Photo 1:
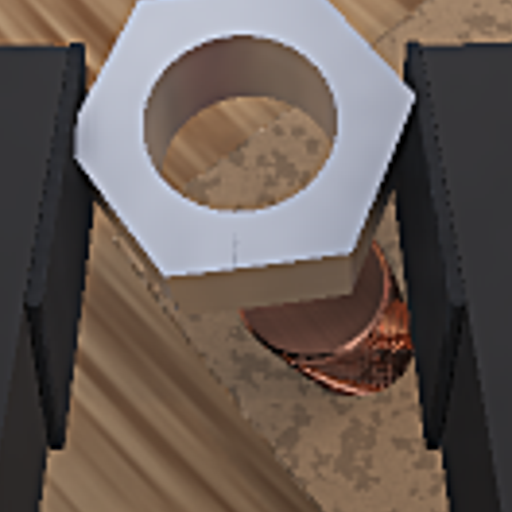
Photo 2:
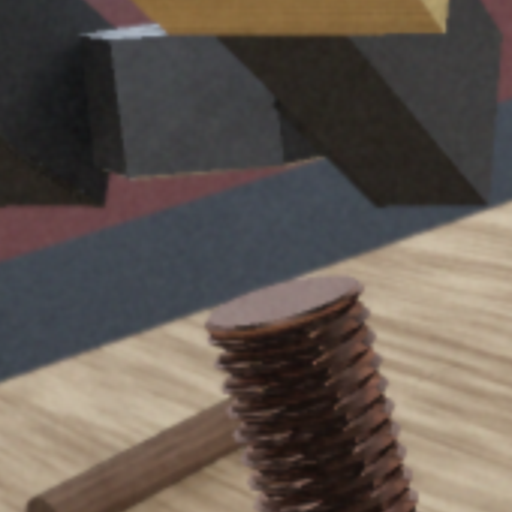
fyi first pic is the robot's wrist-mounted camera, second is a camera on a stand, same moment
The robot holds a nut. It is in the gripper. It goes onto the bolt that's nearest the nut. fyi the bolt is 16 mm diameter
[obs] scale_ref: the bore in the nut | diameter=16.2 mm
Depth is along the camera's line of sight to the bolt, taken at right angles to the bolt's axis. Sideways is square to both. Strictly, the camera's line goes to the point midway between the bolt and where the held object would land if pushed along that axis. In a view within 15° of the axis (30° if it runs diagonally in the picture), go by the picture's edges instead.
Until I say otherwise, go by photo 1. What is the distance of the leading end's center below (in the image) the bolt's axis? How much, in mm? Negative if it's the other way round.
-8.3
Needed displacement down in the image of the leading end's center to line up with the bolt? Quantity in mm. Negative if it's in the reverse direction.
8.3
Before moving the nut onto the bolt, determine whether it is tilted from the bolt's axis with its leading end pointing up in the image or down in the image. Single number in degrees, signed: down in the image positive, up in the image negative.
5.6
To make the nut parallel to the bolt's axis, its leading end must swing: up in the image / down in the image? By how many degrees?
Up, 5.6°
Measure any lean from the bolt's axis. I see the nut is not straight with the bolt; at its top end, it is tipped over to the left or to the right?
It is tipped to the right.
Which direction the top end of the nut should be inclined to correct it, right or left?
It should be inclined to the left.
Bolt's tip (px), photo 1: (310, 284)
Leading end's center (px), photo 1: (249, 175)
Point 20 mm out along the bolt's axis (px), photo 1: (281, 247)
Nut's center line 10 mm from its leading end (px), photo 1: (242, 136)
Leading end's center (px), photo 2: (240, 155)
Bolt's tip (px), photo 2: (282, 299)
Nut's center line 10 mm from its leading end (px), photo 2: (229, 58)
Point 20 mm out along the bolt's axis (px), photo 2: (229, 107)
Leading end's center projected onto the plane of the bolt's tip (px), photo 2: (274, 280)
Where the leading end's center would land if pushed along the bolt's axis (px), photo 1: (271, 207)
